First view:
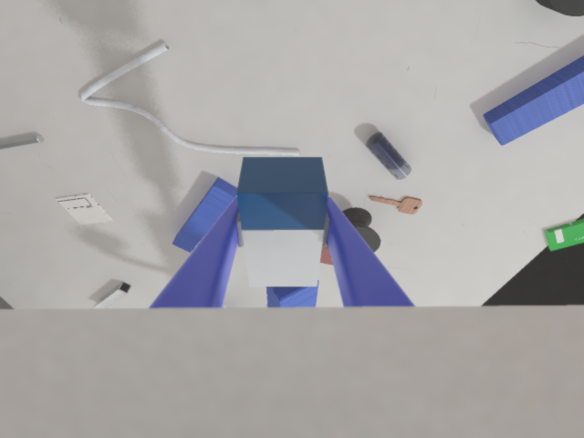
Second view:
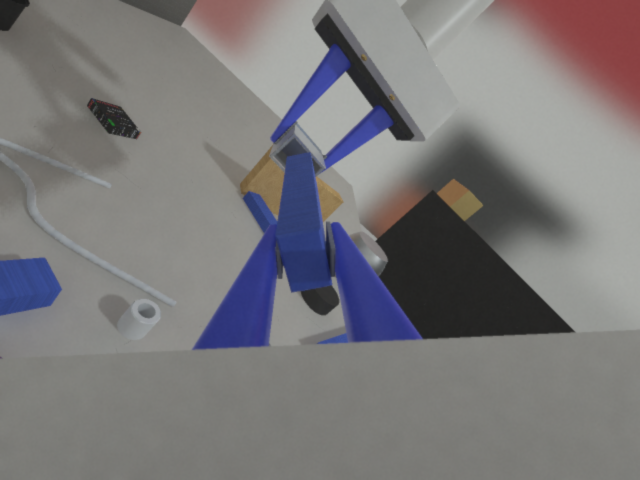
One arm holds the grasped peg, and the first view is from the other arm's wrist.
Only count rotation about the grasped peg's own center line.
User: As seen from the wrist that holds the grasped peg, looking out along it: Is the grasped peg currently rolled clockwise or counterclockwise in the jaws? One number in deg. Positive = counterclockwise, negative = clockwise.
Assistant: 10

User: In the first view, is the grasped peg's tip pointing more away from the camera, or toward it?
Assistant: Toward
